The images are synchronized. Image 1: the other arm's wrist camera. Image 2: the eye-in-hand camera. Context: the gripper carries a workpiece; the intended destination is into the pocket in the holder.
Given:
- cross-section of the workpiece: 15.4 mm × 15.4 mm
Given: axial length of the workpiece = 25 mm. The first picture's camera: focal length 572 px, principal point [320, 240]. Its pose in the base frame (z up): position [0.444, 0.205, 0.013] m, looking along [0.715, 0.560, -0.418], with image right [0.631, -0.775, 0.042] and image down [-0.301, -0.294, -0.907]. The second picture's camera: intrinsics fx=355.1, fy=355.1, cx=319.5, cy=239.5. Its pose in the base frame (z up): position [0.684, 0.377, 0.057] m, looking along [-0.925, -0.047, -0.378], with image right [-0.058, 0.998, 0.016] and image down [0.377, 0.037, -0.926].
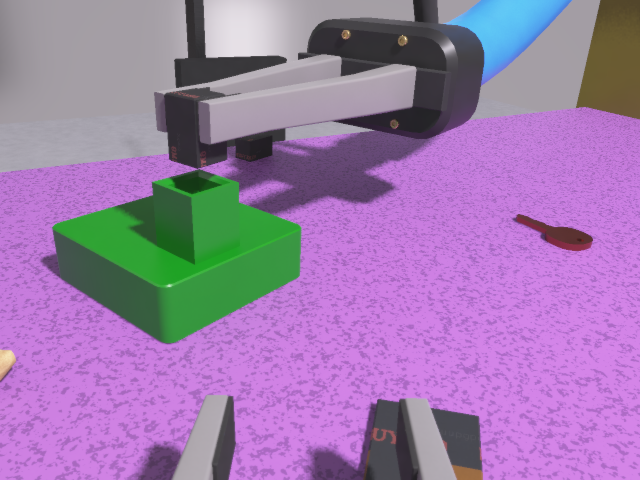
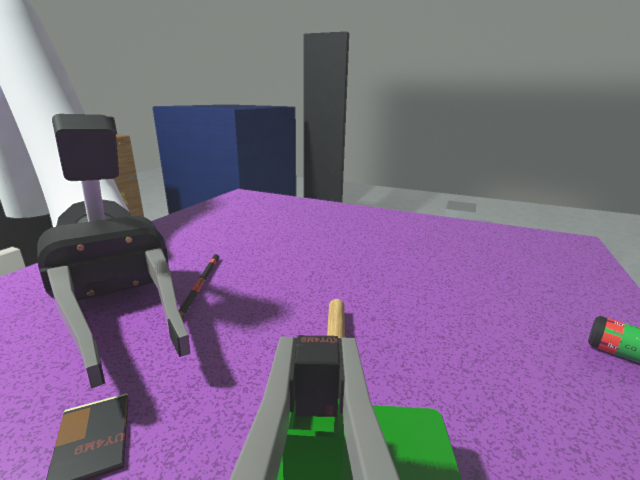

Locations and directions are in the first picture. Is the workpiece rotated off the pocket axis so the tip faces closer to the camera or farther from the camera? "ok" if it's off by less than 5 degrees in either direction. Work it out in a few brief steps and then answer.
If it were straight, the workpiece would be seen about 73° from end-on
It's seen about 73° from end-on
Its top leans 73 - 73 = 0°
=> ok
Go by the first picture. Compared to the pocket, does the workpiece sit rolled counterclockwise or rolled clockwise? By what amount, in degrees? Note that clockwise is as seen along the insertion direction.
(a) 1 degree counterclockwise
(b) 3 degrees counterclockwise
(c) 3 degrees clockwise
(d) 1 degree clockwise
b
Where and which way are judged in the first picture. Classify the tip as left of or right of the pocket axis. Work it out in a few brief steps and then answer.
Tip at [198, 160], pocket at [195, 182]
Gap along the axis ≈ 7.8 mm
Pushed straight in, it lands at [199, 180]
Its miss has a component of 4.0 px right
Scale that way ≈ 2.65 px/mm
Offset = 4.0 / 2.65 = 1.5 mm
=> right
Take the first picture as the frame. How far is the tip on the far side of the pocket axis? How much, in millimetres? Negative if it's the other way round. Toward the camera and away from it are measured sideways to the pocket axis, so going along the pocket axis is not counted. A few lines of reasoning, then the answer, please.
The first picture: tip at [198, 160], pocket at [195, 182]
The second picture: tip at [316, 401], pocket at [314, 410]
Let g be the gap along the axis, d the offset away from the first picture's camera, and s the offset to the right in the first picture
s ≈ 1.5 mm
In the first picture it looks 8.2 mm out along the axis: 0.95 g + 0.33 d = 8.2
In the second picture it looks 0.6 mm across the axis (right is positive): 0.74 d - 0.67 s = 0.6
Solving: g = 7.9 mm, d = 2.2 mm
=> 2.2
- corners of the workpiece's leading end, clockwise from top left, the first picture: [171, 160], [199, 153], [225, 160], [197, 168]
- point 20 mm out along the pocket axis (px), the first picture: [192, 130]
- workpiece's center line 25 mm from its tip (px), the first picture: [195, 94]
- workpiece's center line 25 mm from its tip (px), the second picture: [317, 348]
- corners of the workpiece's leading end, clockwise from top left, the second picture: [299, 386], [334, 387], [335, 416], [297, 416]
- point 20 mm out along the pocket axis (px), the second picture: [315, 371]
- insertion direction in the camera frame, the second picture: [-0.02, 0.93, 0.38]
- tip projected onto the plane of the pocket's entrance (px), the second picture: [316, 416]
